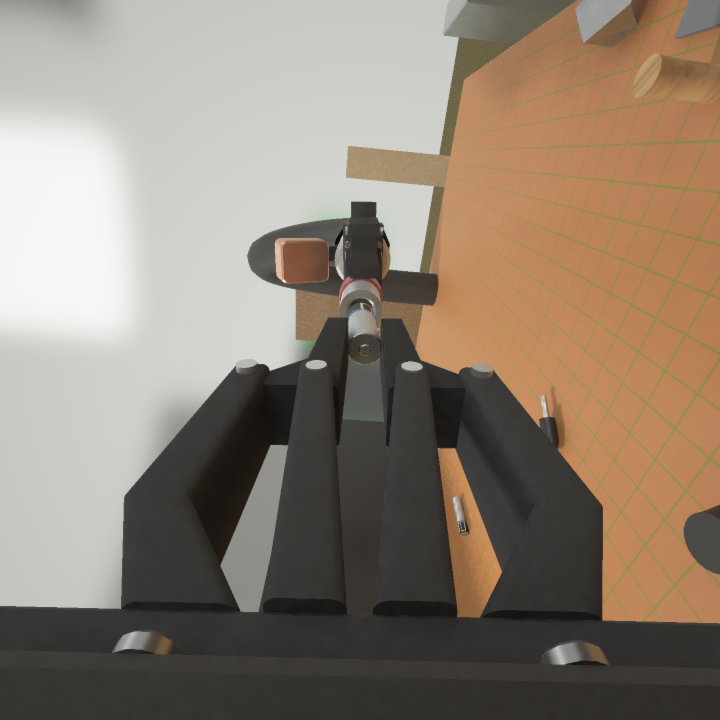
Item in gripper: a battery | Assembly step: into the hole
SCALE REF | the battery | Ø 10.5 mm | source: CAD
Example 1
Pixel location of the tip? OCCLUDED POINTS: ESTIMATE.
(361, 314)
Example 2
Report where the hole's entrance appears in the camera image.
(360, 311)
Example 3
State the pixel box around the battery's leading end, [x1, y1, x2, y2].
[349, 303, 373, 326]
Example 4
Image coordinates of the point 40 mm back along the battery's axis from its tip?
(364, 345)
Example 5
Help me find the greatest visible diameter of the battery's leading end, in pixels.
24 px
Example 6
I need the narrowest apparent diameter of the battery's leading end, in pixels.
23 px
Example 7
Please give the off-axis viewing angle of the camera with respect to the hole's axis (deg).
16°
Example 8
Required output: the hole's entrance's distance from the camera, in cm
17.9 cm
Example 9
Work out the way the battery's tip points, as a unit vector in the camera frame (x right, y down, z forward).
[-0.02, -0.36, 0.93]
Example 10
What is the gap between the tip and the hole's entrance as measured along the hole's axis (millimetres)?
23.9 mm
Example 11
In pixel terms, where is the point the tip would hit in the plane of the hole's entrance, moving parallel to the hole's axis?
(360, 300)
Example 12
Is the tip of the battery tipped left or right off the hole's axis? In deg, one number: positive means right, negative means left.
-1
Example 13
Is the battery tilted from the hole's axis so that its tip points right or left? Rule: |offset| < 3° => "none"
none
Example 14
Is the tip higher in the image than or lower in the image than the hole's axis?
Higher
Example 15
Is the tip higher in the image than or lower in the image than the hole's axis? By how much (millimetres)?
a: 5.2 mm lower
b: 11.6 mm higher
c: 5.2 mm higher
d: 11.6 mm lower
c
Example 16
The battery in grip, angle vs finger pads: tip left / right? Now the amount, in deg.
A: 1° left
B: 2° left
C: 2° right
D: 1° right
B
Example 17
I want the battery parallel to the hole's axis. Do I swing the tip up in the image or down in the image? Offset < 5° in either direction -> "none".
none
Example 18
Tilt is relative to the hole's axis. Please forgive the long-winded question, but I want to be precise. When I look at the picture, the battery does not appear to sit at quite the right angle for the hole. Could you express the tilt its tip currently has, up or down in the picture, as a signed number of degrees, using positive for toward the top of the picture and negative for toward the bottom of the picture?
-2°
